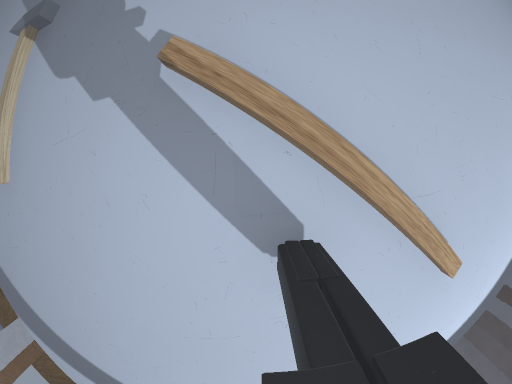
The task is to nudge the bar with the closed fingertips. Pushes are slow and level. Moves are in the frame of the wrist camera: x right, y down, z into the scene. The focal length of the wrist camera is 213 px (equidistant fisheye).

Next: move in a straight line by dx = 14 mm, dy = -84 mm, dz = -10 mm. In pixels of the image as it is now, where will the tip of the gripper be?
(325, 105)

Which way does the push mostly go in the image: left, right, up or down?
up

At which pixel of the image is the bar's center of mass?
(360, 175)

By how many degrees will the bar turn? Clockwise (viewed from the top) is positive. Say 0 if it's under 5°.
15
